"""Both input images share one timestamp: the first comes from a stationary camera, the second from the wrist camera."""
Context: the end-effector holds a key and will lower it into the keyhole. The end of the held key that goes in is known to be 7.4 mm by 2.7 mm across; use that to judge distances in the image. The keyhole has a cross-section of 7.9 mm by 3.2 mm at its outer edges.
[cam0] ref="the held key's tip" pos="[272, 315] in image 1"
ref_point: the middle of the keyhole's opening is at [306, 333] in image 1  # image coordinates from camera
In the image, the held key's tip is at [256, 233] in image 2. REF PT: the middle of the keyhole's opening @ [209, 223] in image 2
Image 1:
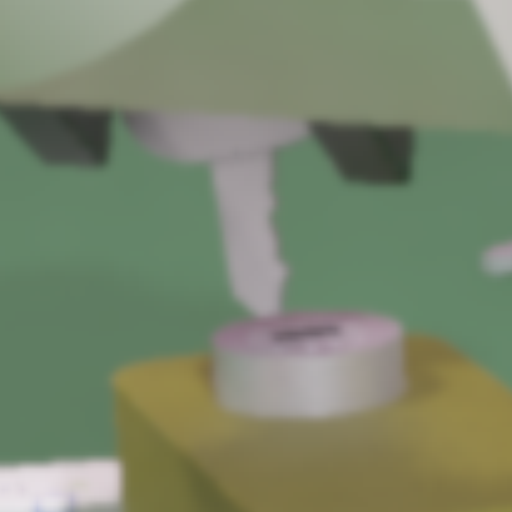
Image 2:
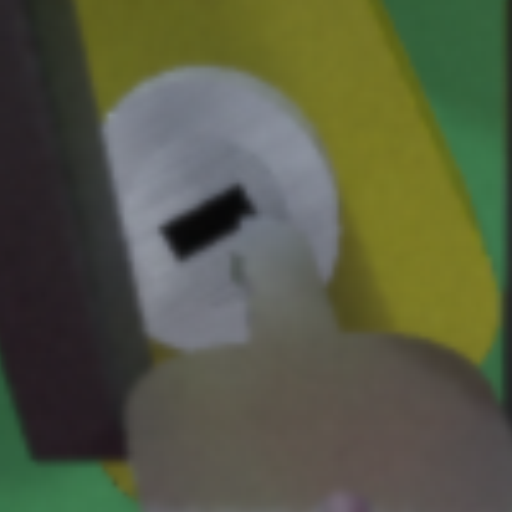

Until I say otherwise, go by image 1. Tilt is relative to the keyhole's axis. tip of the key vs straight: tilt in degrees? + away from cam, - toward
-18°

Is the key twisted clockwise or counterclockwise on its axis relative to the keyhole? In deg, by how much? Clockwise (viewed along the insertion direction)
clockwise, 26 degrees

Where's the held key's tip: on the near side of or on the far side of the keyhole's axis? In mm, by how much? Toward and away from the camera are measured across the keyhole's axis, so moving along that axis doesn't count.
far side, 1 mm

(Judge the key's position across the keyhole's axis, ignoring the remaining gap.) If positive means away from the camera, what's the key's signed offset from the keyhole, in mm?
+1 mm

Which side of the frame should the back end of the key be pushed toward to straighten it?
Right

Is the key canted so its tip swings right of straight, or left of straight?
Right
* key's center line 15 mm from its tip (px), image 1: [249, 185]
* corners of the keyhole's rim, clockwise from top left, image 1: [269, 334], [336, 326], [344, 332], [276, 340]
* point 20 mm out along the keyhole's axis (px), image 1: [297, 160]
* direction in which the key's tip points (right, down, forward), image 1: [0.17, 0.98, -0.04]
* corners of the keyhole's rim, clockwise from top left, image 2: [157, 227], [240, 181], [260, 219], [178, 263]
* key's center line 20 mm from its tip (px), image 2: [297, 370]
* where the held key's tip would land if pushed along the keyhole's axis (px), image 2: [257, 227]
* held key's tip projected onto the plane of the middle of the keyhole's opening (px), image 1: [273, 333]
